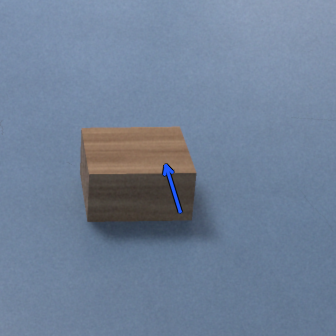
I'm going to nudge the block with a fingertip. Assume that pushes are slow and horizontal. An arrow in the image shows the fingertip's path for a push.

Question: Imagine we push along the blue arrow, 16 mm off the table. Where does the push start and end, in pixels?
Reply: From (180, 211) to (166, 165)

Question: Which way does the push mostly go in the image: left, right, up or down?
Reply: up

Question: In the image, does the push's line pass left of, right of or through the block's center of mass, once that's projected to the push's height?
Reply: Right of it

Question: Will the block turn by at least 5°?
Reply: Yes
